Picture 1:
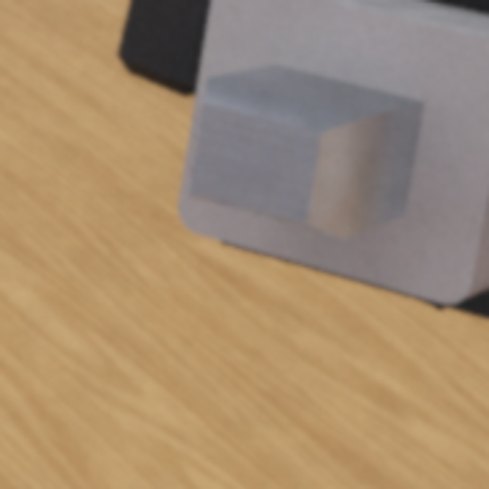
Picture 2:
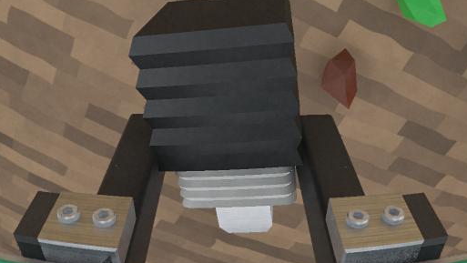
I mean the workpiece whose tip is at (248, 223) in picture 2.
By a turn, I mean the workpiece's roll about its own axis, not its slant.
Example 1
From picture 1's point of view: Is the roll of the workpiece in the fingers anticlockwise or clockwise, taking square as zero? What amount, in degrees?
Anticlockwise, 6°
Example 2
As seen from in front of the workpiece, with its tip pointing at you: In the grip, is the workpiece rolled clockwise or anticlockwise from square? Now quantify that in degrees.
Anticlockwise, 6°
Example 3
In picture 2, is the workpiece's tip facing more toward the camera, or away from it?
Away
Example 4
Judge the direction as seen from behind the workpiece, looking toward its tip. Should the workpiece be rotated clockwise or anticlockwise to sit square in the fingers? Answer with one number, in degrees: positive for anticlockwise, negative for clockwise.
6
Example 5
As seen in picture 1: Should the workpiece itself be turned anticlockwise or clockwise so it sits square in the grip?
Clockwise
